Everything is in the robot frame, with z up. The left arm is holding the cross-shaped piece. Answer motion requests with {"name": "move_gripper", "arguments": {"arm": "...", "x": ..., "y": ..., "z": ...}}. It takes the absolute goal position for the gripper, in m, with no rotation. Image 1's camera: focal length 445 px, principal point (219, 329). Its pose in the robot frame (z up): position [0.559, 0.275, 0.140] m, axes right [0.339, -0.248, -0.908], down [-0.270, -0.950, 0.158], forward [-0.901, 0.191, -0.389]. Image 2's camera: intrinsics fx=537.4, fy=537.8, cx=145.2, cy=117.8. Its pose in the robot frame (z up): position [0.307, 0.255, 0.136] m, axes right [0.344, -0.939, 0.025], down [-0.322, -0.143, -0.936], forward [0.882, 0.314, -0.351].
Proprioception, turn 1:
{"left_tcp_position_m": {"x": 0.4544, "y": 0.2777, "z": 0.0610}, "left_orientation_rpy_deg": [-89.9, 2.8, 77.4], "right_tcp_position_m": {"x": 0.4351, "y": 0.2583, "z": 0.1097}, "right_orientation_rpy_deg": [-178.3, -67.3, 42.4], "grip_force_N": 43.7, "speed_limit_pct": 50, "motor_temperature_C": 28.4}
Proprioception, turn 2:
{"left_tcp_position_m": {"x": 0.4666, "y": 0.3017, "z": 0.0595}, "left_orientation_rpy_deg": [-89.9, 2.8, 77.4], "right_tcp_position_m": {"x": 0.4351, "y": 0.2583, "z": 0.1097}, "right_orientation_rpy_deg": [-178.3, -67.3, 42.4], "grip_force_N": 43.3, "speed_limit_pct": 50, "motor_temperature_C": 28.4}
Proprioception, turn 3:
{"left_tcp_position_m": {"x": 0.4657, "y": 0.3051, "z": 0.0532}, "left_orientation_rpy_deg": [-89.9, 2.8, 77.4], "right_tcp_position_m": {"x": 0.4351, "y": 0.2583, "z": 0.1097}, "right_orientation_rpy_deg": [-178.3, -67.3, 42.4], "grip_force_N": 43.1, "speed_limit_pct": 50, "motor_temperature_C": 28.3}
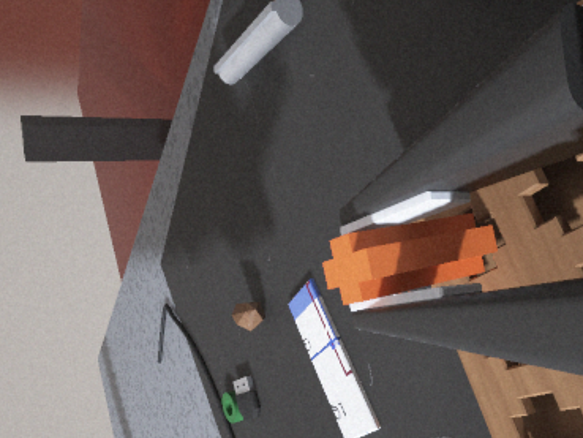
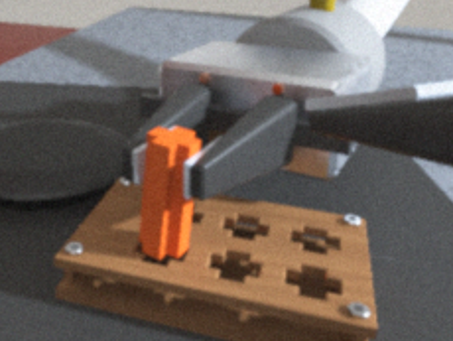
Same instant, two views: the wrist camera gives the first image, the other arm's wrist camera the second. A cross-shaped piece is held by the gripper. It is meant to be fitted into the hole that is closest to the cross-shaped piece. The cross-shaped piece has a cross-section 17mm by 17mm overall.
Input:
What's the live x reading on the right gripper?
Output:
0.4351 m
